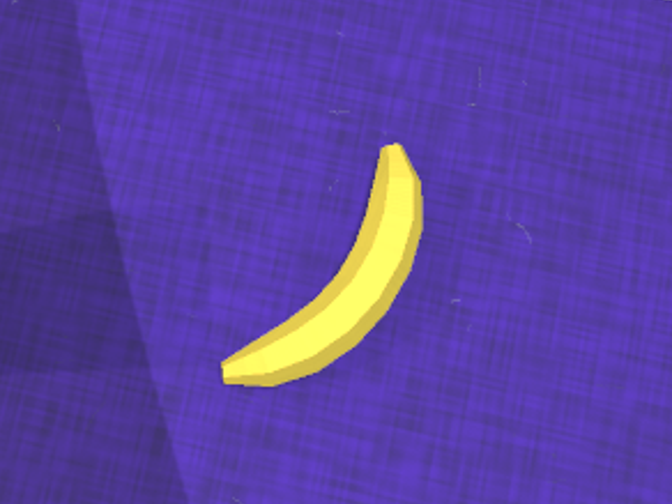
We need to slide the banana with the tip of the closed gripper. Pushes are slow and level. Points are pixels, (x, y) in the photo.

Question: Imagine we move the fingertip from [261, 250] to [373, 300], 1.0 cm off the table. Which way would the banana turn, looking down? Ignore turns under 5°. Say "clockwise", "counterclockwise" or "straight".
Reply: counterclockwise
